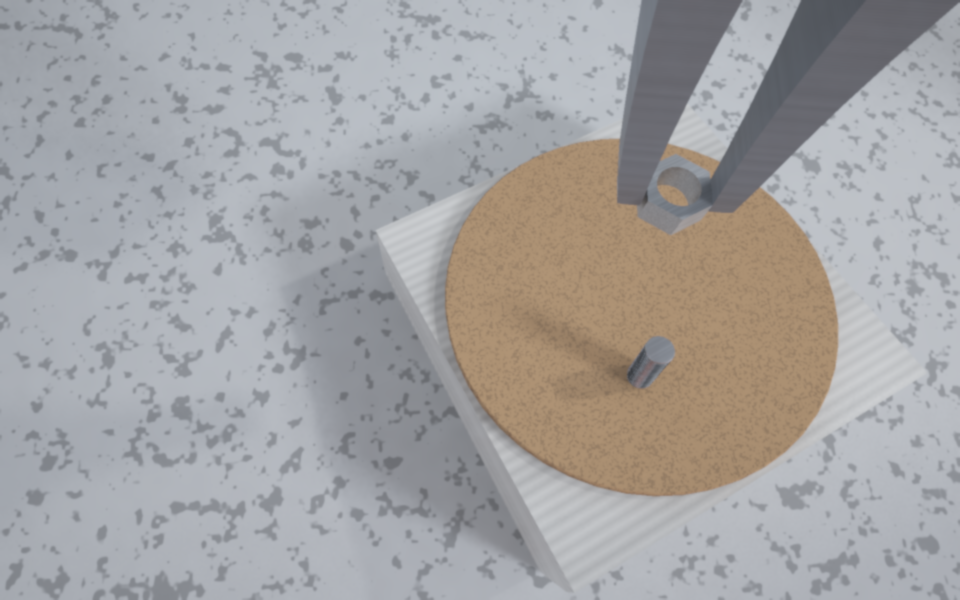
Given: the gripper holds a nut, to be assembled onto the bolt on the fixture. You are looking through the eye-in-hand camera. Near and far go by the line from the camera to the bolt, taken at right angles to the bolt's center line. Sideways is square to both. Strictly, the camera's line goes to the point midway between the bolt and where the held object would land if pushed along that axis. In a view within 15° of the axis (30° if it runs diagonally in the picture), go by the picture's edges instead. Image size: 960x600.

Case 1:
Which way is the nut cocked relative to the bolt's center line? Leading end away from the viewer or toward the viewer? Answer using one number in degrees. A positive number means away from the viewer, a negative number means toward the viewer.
1.0
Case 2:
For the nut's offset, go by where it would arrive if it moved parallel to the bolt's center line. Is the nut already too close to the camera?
No
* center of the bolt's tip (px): (660, 349)
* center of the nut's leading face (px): (666, 203)
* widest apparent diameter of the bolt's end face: 31 px
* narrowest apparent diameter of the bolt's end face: 26 px
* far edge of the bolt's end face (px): (667, 338)
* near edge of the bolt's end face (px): (653, 361)
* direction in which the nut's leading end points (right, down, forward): [-0.06, 0.36, 0.93]
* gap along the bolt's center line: 45.1 mm
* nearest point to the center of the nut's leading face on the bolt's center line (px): (722, 269)
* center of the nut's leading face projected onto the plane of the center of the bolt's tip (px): (621, 296)
